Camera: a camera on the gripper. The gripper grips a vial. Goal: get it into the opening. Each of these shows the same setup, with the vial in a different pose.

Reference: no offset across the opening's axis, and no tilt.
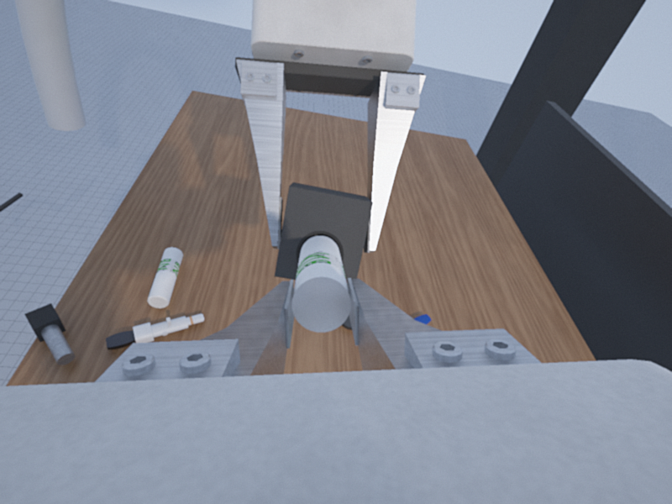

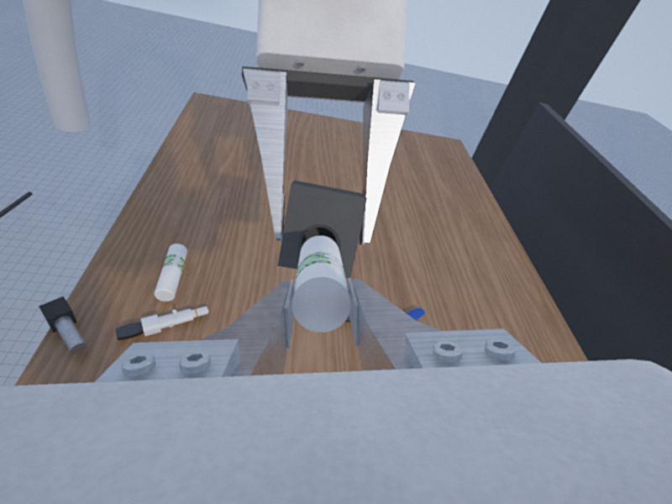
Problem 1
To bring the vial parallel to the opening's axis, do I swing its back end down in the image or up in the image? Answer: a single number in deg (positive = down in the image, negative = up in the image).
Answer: 0

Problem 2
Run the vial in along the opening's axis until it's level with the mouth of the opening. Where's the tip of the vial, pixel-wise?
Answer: (319, 245)

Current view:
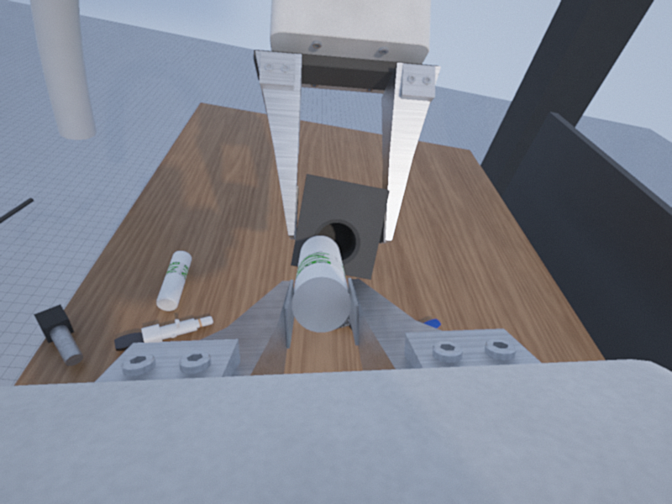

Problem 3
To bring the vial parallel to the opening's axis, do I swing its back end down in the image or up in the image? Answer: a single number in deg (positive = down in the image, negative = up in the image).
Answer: -2

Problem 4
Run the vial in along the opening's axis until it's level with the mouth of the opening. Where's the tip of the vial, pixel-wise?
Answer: (320, 254)

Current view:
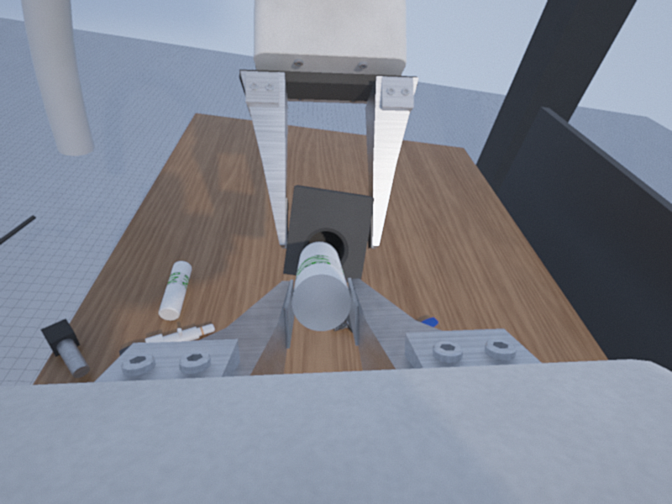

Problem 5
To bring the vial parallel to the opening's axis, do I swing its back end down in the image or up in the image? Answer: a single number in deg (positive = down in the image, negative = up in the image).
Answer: 1

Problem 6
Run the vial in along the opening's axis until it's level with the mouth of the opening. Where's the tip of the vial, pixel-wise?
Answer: (319, 257)

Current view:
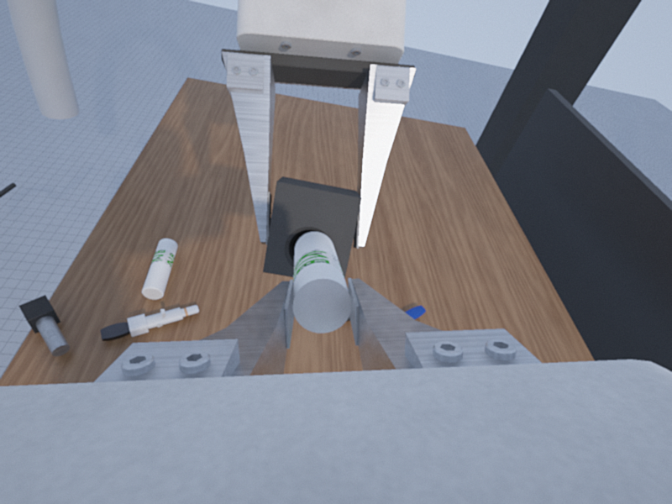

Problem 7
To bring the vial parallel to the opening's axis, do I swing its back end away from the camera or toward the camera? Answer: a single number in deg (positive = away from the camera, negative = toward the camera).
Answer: 0

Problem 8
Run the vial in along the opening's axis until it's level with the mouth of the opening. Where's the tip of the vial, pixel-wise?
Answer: (314, 249)

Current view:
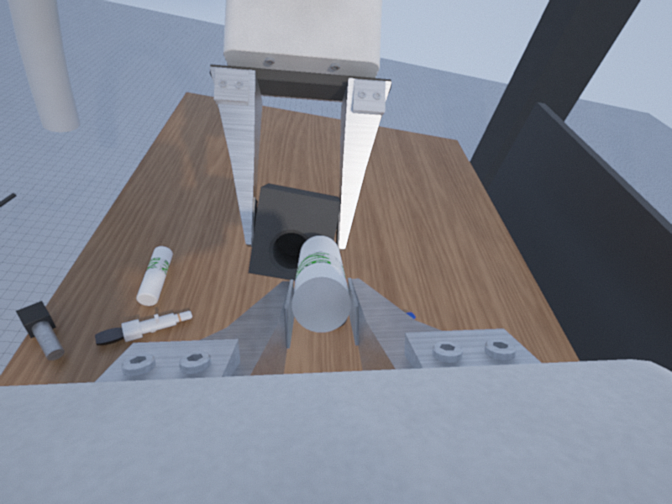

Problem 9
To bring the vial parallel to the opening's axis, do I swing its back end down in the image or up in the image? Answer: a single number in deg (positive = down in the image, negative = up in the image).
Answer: 0

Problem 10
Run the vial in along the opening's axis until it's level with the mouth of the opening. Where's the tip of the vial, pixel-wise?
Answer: (319, 249)

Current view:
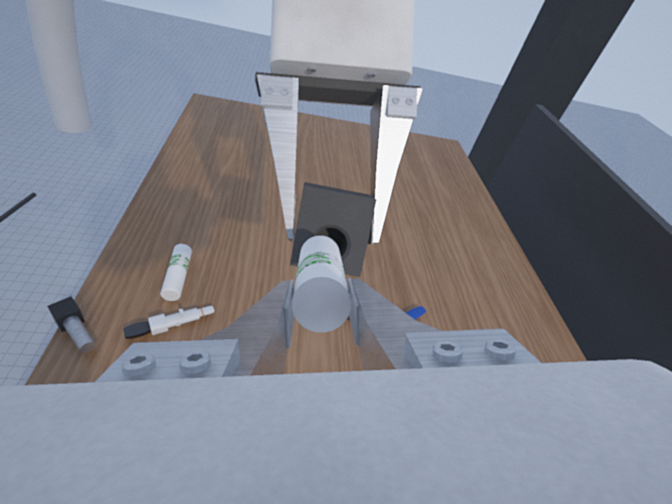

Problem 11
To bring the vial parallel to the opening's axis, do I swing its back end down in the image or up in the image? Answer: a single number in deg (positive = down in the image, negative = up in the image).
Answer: 0

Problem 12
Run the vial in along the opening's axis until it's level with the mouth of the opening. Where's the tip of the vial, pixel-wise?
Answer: (318, 243)

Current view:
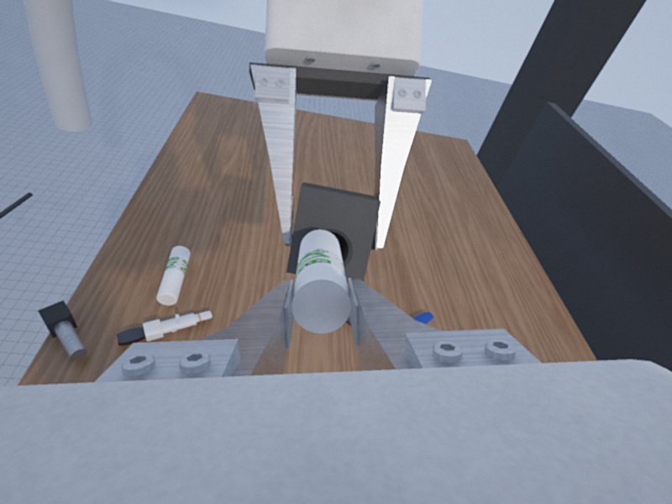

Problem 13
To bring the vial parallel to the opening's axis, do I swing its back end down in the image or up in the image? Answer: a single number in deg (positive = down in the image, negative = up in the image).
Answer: -3

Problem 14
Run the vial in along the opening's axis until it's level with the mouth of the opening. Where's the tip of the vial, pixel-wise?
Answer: (319, 244)
